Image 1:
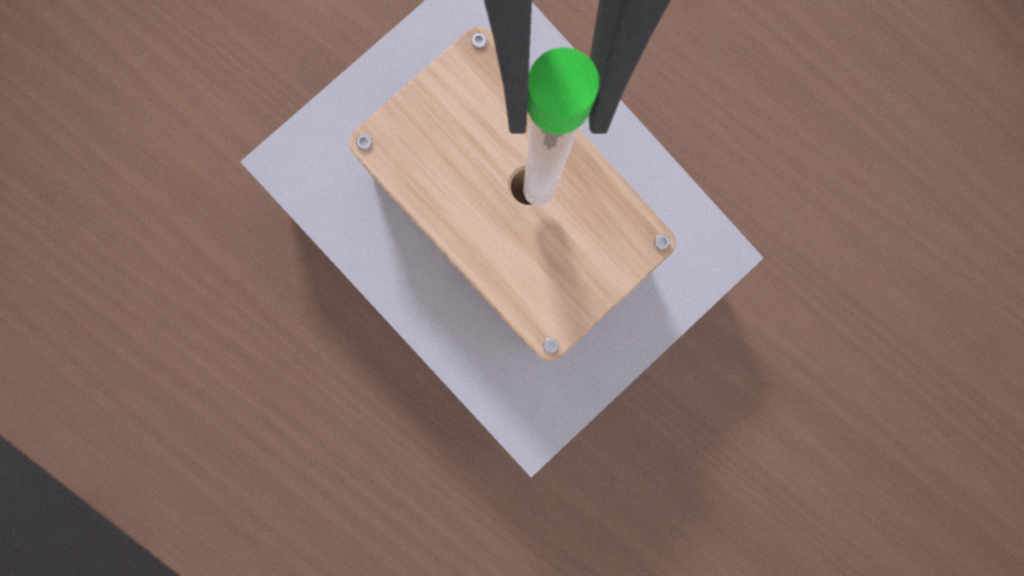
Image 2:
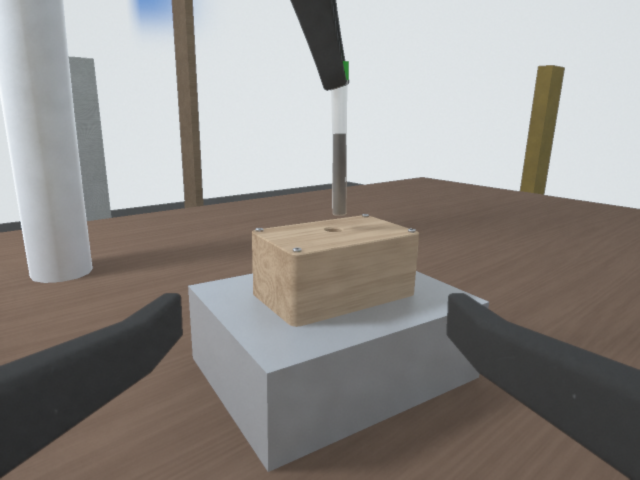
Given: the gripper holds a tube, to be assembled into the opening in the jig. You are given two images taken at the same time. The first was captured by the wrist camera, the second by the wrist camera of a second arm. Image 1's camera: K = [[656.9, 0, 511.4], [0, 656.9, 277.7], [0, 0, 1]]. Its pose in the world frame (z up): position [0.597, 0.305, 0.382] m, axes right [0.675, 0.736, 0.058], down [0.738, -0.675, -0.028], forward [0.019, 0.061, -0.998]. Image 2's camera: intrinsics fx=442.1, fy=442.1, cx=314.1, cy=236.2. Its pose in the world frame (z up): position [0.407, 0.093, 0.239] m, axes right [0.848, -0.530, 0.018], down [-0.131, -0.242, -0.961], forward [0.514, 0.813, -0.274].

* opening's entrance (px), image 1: (528, 186)
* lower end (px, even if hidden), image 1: (539, 190)
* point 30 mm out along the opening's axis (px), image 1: (537, 169)
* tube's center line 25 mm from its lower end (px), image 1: (542, 174)
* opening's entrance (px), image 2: (334, 229)
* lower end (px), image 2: (339, 214)
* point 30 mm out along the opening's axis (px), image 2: (335, 187)
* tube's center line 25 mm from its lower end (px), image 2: (339, 179)
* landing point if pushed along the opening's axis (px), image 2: (338, 228)
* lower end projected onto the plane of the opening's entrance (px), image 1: (536, 195)
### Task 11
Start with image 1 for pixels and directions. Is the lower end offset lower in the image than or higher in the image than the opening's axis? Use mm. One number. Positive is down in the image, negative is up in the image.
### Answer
3.2
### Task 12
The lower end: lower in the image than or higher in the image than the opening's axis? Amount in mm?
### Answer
3.2 mm lower
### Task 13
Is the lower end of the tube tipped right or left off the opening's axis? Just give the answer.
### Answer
right
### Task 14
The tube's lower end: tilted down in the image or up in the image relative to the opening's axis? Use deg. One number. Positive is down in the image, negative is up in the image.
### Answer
1
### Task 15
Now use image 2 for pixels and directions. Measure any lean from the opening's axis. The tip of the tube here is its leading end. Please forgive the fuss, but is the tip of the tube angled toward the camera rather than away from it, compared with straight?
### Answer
No
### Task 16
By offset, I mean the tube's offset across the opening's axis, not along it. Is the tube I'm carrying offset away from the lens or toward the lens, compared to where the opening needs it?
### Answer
It's offset away from the lens.
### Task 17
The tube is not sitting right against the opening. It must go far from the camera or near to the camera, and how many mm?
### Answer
Near to the camera, by 2.1 mm.
